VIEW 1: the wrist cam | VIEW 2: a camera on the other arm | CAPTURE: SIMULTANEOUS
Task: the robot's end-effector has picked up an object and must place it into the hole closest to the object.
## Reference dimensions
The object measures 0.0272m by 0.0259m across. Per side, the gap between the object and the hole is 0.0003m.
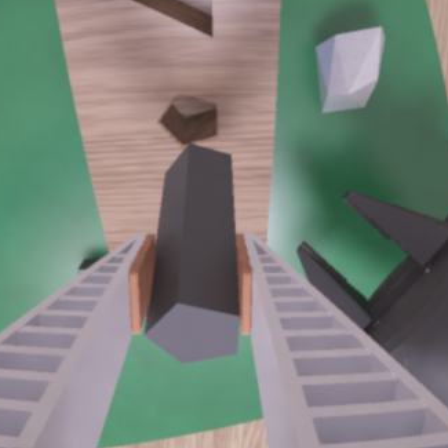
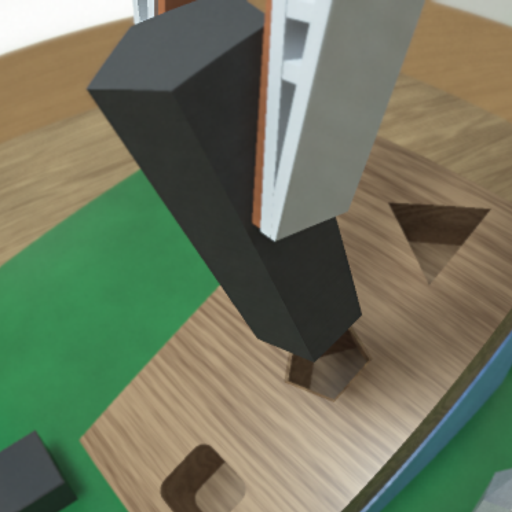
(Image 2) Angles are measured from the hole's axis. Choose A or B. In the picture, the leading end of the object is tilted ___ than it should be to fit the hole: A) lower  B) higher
A
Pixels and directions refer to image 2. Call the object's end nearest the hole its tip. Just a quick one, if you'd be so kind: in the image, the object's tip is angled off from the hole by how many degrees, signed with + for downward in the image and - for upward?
+3°
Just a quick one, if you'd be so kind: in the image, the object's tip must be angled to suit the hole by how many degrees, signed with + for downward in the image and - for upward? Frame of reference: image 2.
-3°
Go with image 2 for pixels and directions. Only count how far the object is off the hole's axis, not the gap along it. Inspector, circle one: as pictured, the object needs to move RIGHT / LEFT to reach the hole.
Left
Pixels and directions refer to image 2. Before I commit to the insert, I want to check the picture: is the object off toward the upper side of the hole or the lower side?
It's off toward the lower side in the picture.
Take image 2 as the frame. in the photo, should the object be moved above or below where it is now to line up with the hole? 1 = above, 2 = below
1
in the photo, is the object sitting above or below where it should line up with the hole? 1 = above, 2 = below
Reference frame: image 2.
2
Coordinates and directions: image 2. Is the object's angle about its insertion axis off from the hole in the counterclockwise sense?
No.
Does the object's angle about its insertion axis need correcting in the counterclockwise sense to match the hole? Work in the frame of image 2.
Yes.
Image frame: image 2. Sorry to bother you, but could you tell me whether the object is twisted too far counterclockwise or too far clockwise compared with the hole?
Clockwise
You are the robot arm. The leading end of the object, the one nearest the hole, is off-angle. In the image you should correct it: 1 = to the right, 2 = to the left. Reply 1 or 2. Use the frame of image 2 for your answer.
1
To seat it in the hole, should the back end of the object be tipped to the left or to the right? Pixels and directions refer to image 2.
left
